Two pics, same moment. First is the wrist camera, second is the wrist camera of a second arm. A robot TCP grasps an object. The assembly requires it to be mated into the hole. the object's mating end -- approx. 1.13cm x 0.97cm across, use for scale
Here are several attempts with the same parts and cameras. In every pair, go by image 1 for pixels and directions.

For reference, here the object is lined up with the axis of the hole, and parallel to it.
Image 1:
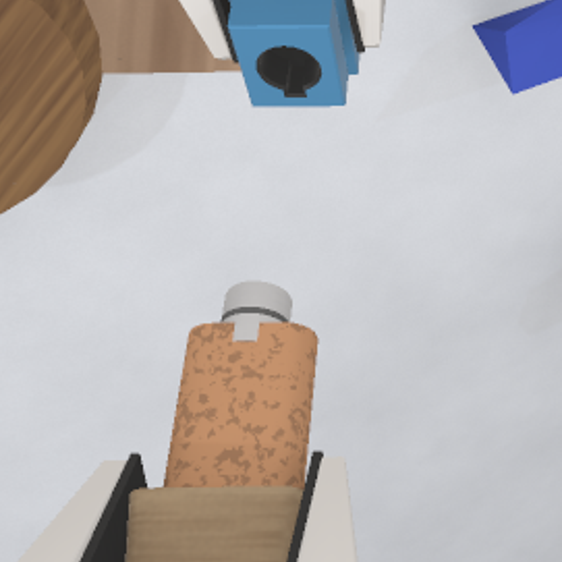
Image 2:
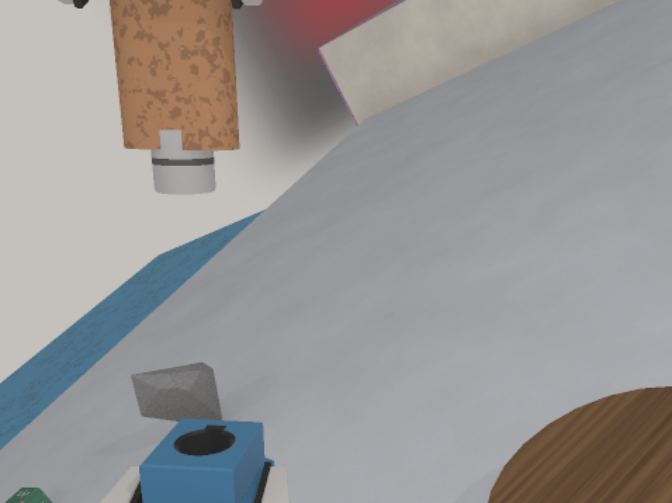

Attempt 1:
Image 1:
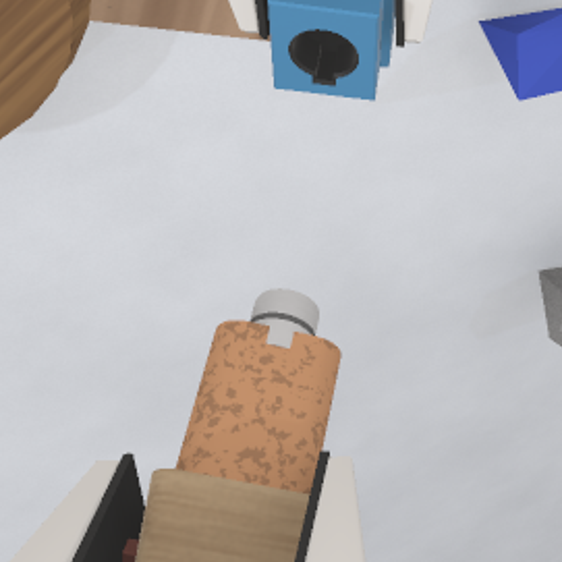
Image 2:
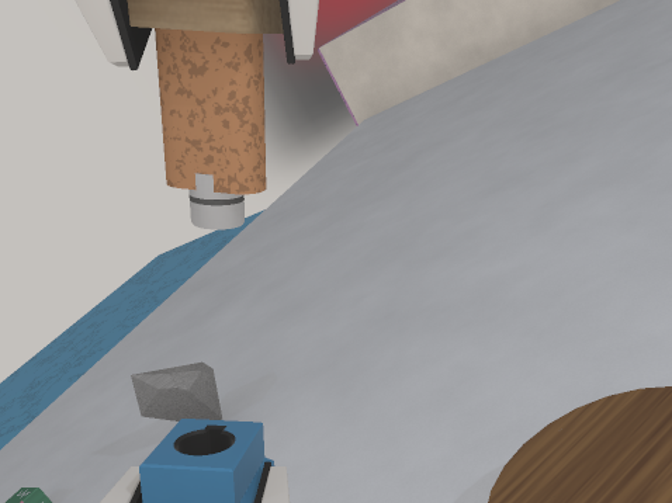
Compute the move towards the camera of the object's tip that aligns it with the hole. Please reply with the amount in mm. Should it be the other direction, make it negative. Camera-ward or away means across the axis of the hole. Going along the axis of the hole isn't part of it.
14

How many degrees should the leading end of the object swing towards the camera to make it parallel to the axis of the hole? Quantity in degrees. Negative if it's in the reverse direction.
5

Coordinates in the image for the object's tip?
(288, 307)

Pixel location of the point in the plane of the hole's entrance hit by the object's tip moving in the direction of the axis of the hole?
(321, 111)

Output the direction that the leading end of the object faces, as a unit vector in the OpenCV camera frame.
[0.07, -0.79, 0.61]

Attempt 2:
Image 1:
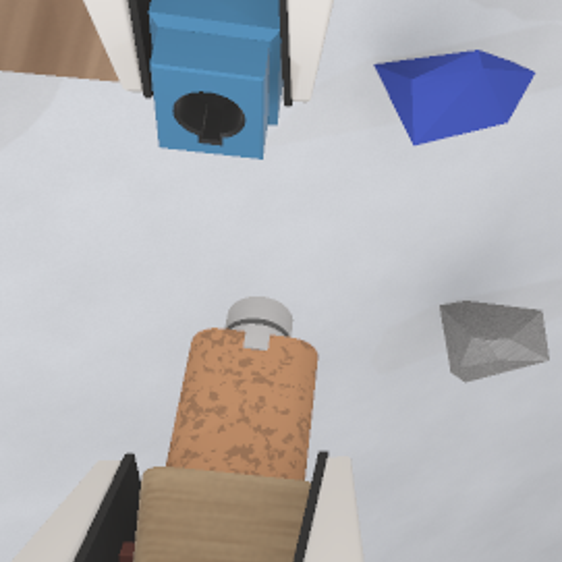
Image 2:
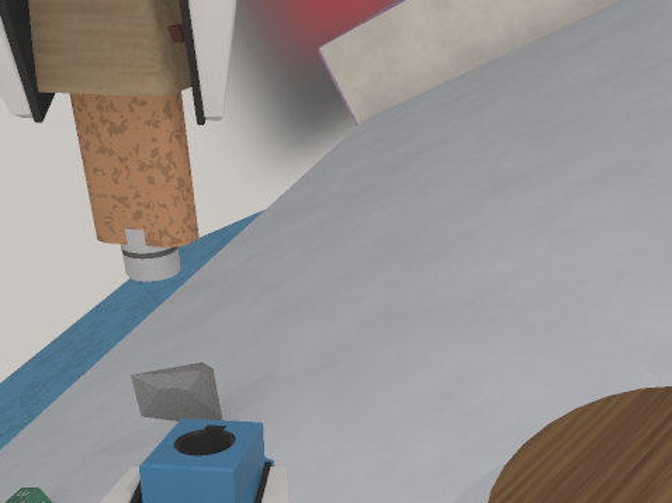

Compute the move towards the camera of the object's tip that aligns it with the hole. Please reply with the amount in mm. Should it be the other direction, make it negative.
9

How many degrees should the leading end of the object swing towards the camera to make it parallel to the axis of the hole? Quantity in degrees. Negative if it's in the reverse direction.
9

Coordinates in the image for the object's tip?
(260, 316)

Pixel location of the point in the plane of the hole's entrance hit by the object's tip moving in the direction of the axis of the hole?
(280, 164)

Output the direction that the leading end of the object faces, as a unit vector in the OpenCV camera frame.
[-0.04, -0.74, 0.67]

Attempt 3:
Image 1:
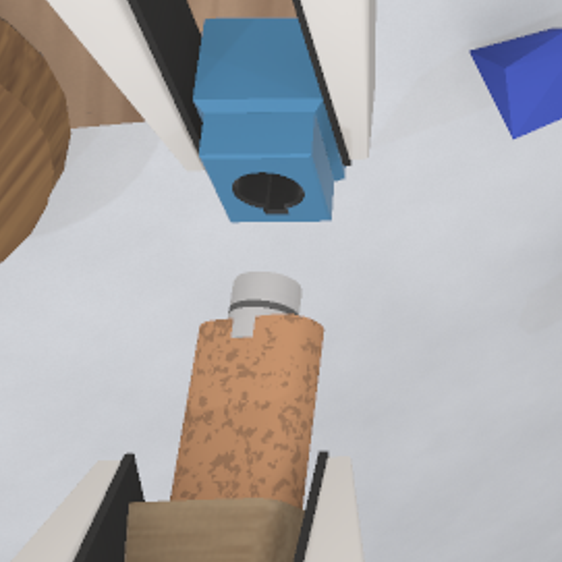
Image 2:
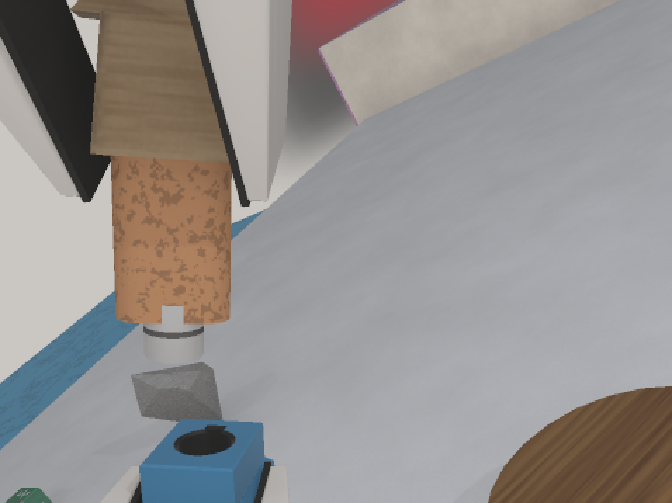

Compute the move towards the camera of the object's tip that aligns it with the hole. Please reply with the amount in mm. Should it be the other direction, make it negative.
-5

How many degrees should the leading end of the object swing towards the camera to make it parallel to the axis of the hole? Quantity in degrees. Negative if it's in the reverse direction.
-3

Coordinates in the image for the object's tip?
(268, 284)

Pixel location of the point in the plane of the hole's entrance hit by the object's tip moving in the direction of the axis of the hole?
(278, 175)

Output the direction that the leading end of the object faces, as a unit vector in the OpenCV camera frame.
[0.04, -0.91, 0.40]
